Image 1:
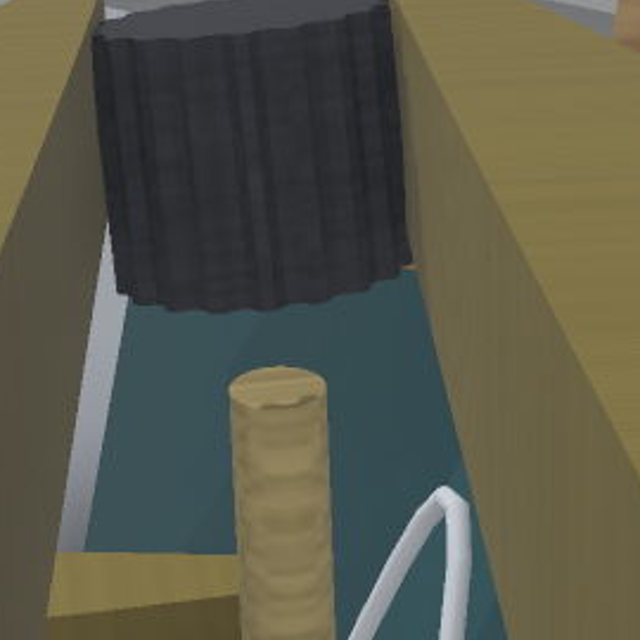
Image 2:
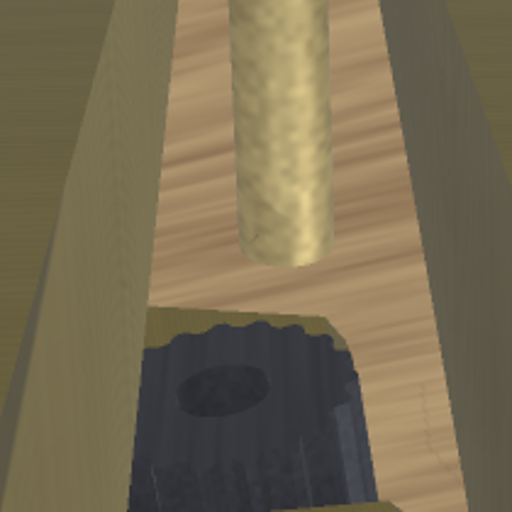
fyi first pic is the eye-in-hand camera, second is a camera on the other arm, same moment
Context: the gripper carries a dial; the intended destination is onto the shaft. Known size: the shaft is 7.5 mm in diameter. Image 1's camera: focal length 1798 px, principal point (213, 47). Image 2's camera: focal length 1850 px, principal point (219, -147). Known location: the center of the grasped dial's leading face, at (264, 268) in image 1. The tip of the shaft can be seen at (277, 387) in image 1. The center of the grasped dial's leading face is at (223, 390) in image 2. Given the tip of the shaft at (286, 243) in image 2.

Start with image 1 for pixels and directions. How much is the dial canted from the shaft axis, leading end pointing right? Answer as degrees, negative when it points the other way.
3.5

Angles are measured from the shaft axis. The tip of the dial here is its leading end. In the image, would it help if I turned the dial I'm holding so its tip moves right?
No

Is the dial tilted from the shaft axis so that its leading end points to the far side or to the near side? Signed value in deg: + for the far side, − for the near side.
-6.4

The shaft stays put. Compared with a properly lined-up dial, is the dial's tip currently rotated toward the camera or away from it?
The tip is rotated 6.4° toward the camera.

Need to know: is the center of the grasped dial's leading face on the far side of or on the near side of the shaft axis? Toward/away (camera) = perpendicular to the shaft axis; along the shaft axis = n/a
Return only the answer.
Near side

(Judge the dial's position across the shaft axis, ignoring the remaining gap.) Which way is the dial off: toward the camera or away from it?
Toward the camera, 5.7 mm.

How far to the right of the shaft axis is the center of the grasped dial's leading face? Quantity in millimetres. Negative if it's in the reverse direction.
-0.6
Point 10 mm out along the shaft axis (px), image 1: (272, 266)
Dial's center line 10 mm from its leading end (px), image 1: (249, 133)
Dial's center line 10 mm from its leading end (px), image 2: (242, 499)
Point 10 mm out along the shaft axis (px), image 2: (291, 354)
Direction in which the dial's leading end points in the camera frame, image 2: [-0.16, -0.96, -0.24]
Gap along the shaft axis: 12.1 mm
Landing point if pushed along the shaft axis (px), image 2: (216, 254)
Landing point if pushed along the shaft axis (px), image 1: (271, 421)

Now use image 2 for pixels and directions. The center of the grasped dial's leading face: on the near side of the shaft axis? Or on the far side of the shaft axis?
Near side

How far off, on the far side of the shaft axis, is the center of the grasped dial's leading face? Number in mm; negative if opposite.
-1.3
